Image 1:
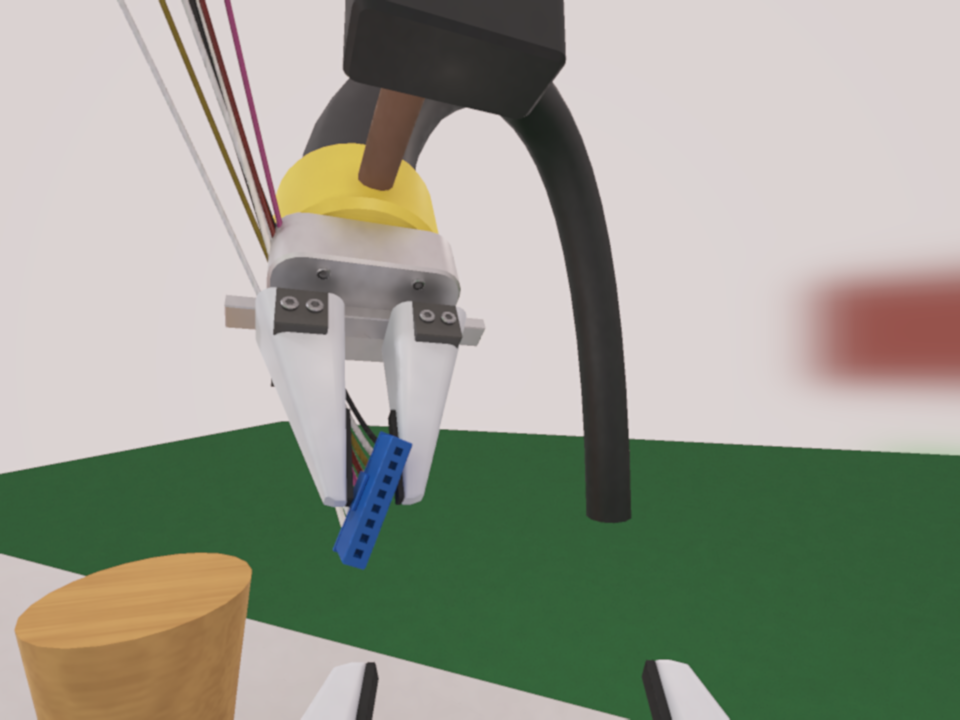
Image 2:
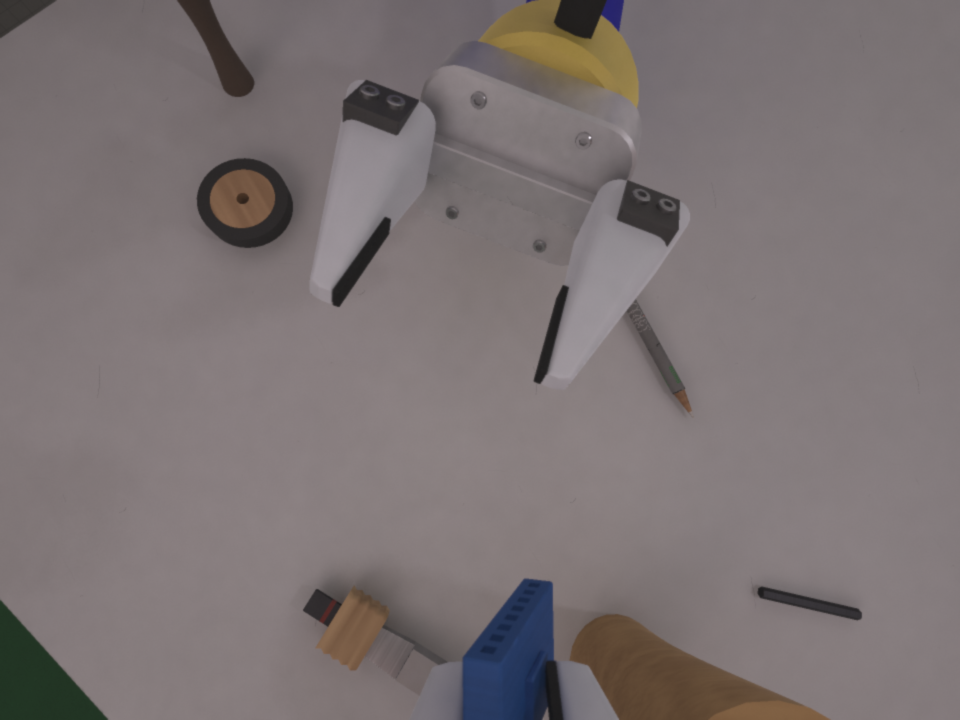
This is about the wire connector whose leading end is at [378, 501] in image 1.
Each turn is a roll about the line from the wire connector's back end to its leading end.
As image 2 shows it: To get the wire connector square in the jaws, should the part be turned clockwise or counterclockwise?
counterclockwise
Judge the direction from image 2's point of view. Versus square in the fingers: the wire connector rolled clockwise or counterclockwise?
clockwise
